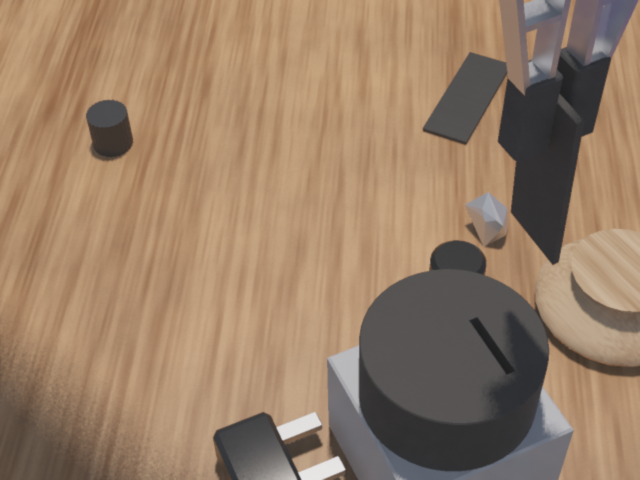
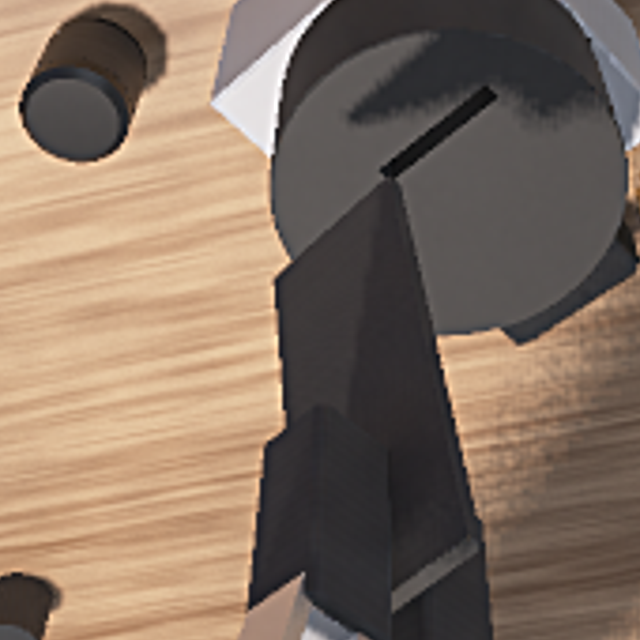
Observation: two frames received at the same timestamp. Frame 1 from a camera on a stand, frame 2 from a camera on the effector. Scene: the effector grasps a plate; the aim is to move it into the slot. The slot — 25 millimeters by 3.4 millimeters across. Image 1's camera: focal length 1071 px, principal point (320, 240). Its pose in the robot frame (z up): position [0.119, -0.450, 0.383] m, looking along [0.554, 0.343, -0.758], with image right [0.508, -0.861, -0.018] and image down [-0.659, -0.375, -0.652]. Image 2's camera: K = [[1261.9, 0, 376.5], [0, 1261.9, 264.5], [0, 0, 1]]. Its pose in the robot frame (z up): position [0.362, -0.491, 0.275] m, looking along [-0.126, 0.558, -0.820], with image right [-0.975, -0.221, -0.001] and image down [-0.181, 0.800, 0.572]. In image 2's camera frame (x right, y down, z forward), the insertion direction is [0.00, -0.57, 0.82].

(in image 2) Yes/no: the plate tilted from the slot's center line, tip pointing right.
No
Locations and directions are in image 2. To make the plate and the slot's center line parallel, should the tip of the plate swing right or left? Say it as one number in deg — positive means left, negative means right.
-6
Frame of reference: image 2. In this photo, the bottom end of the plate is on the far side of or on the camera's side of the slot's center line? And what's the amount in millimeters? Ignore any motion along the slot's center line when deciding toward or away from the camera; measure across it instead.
Camera's side, 6.5 mm
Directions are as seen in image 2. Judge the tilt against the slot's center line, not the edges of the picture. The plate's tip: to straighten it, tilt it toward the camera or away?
Away, by 2°.
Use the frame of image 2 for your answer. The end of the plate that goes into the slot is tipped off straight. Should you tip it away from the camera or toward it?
away
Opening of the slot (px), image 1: (491, 345)
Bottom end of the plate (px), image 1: (534, 237)
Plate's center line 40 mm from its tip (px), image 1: (545, 157)
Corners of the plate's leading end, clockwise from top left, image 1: (510, 212), (516, 209), (559, 262), (552, 265)
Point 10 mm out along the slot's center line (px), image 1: (494, 328)
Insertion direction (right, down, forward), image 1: [0.02, 0.65, 0.76]
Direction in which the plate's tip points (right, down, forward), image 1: [0.08, 0.57, 0.82]
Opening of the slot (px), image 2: (437, 134)
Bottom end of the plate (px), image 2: (335, 231)
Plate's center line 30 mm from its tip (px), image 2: (355, 366)
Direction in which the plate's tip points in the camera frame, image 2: [-0.11, -0.59, 0.80]
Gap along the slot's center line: 40.1 mm
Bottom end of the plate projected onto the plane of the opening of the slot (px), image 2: (341, 102)
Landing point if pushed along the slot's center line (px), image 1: (518, 312)
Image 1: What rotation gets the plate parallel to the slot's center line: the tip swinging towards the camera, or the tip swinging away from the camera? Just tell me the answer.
Towards
